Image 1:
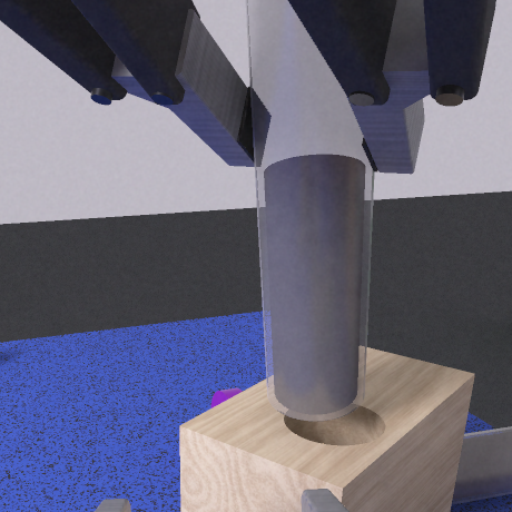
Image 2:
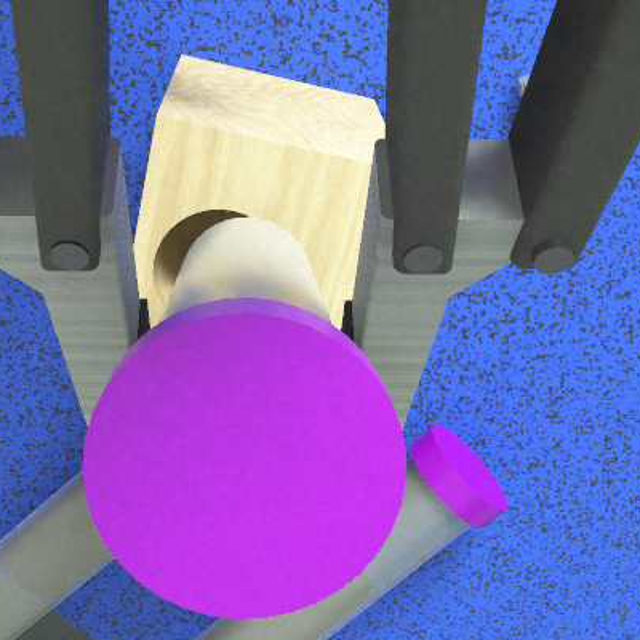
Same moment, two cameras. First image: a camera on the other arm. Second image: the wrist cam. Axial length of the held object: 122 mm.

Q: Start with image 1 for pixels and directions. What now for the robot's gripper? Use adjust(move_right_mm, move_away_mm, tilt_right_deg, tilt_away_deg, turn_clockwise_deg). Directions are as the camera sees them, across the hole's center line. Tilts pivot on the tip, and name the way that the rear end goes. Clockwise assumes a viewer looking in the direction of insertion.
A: adjust(6.1, -0.7, 4, 11, 0)
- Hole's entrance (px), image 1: (334, 421)
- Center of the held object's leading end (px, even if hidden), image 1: (315, 394)
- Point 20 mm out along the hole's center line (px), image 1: (339, 360)
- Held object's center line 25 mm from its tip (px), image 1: (315, 321)
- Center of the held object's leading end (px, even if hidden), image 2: (246, 283)
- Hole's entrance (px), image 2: (219, 274)
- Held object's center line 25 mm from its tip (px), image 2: (245, 304)
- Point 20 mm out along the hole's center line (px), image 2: (216, 308)
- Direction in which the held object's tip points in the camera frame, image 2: [0.01, -0.30, 0.95]
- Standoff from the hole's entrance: 8.0 mm
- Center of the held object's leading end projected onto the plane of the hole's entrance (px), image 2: (246, 270)
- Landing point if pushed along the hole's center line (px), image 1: (313, 418)

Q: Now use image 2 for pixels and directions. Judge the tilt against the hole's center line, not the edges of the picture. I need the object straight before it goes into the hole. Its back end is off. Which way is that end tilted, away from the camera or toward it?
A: Toward the camera.

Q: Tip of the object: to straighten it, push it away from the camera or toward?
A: Toward
